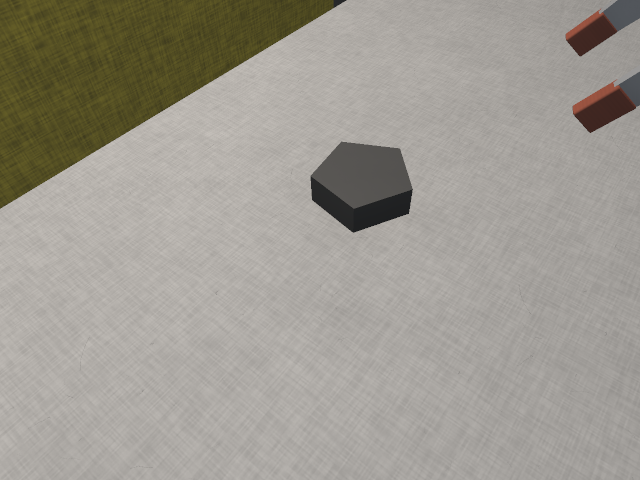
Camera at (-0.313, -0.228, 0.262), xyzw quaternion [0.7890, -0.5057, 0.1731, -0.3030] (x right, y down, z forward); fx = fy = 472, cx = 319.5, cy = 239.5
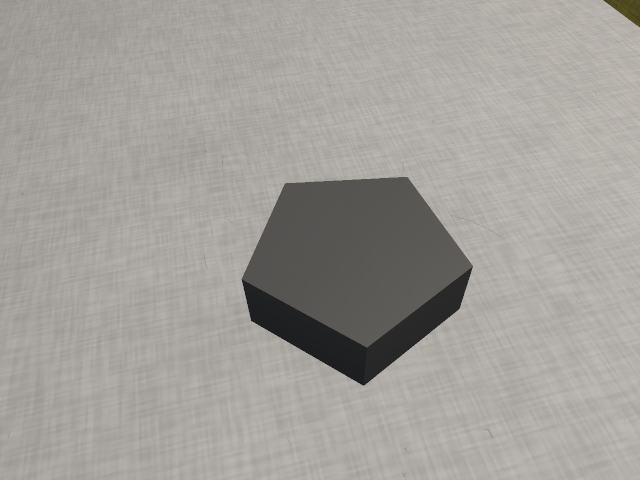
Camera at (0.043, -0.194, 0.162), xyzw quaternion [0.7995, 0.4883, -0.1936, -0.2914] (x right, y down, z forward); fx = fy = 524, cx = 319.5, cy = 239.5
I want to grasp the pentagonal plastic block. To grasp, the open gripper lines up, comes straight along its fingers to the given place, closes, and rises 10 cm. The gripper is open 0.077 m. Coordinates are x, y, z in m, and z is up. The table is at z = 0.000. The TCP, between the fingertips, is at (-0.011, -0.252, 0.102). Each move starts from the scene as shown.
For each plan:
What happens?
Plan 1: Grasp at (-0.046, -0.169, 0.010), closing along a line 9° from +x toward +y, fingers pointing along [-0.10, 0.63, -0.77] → It slips out as the fingers close.
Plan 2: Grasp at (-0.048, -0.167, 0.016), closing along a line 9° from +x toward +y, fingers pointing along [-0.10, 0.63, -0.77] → It slips out as the fingers close.
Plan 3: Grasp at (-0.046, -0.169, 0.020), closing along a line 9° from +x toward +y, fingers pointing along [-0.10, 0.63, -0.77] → It slips out as the fingers close.
